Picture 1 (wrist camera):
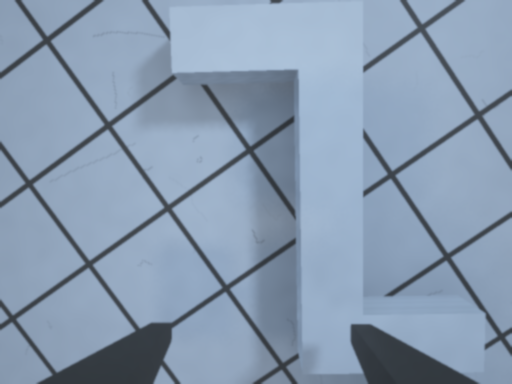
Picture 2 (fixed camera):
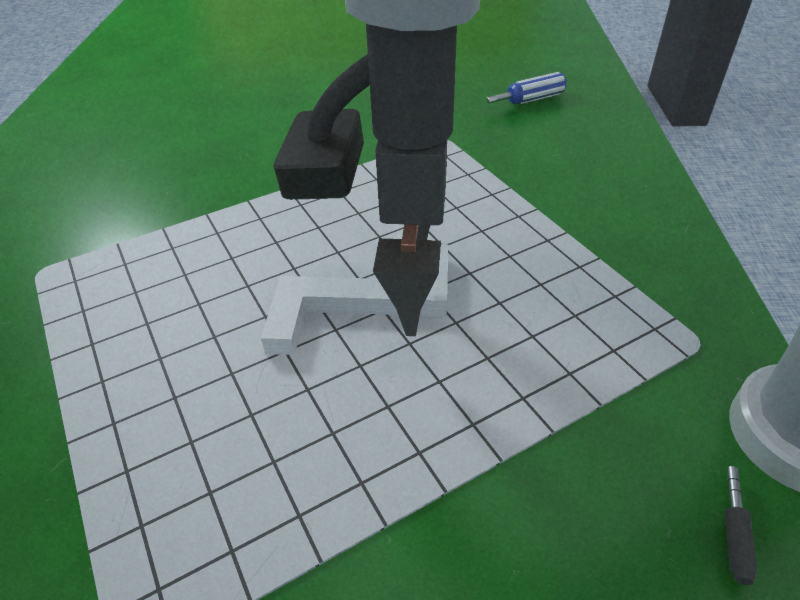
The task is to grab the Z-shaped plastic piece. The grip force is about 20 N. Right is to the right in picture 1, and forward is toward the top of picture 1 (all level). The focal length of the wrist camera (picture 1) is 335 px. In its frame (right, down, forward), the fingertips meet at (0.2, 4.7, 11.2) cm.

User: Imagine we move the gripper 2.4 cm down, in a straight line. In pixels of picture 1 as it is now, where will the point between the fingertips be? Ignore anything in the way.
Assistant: (260, 302)

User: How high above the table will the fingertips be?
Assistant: 0.7 cm

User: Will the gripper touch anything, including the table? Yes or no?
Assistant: Yes

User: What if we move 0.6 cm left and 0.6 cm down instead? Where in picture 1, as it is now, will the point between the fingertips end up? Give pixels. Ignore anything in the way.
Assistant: (243, 323)
